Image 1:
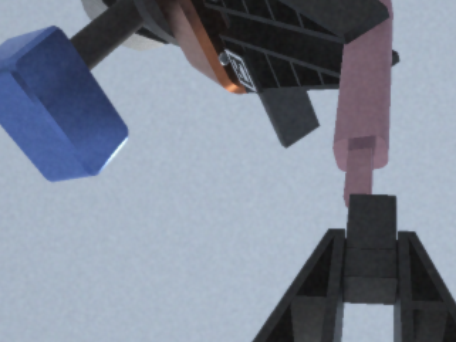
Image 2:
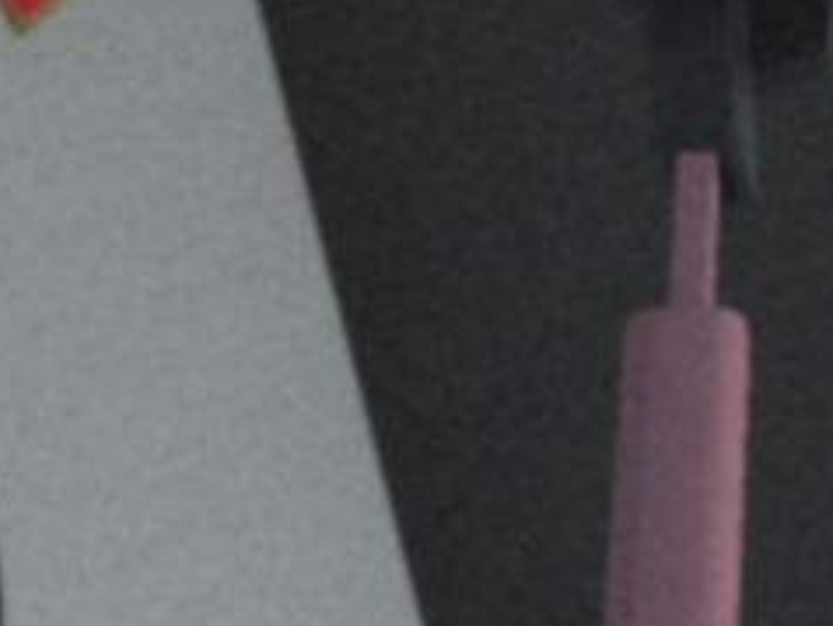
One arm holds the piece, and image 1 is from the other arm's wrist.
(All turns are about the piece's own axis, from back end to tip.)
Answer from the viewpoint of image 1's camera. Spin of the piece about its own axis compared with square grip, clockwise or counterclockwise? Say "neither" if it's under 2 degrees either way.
clockwise
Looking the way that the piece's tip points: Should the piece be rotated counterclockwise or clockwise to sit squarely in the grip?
clockwise
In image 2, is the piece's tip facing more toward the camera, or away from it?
away
